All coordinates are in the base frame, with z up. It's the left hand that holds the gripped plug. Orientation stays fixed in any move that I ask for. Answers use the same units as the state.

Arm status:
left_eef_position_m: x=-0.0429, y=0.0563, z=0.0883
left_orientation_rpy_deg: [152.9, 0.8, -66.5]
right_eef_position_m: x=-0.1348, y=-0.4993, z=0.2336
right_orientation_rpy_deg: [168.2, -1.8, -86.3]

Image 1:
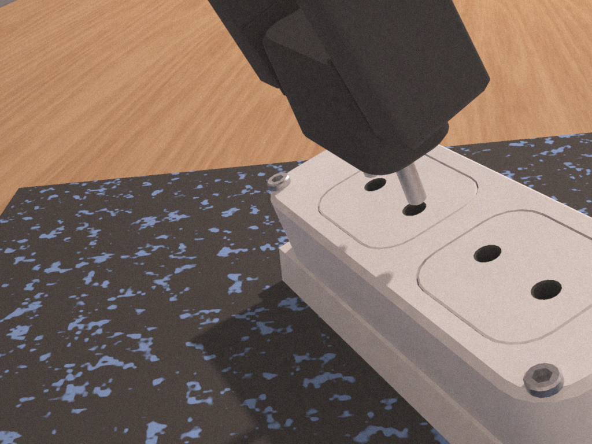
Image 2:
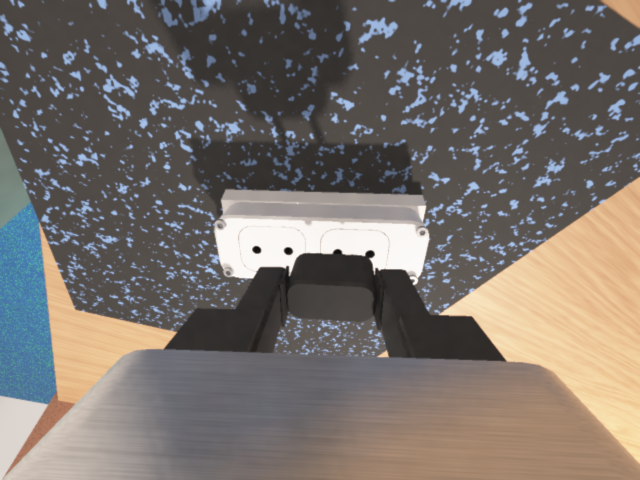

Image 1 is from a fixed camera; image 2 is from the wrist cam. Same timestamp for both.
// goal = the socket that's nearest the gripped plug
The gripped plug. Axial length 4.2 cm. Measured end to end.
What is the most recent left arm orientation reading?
[152.9, 0.8, -66.5]
